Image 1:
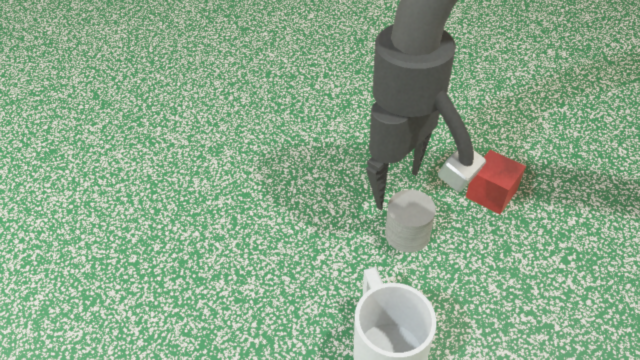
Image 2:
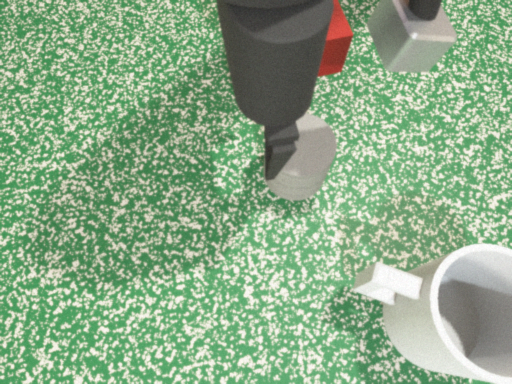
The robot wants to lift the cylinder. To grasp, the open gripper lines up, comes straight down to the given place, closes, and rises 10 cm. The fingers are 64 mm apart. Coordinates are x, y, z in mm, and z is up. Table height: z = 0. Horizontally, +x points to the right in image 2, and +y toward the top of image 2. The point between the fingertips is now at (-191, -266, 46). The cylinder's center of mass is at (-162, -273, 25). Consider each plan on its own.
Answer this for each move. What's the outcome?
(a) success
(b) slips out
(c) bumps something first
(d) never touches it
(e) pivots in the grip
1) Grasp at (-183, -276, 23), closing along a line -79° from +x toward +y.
b
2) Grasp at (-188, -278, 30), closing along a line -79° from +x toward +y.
b
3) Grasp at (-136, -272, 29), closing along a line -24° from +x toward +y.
c
